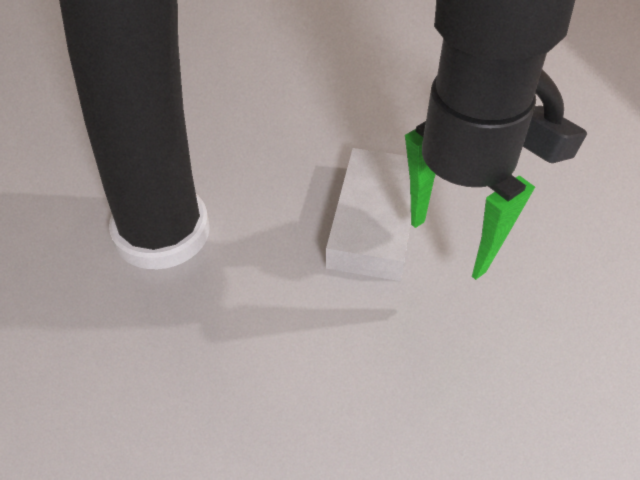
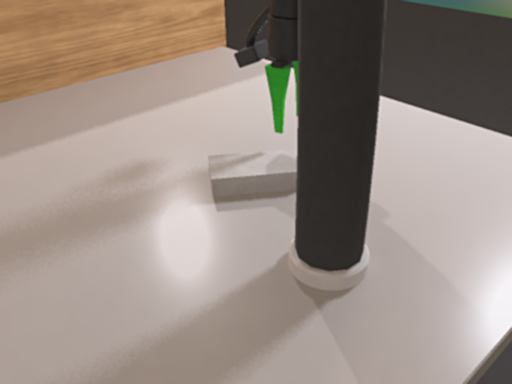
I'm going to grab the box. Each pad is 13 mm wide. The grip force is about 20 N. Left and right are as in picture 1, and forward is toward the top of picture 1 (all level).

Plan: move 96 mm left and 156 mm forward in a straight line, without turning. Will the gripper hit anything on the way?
No.
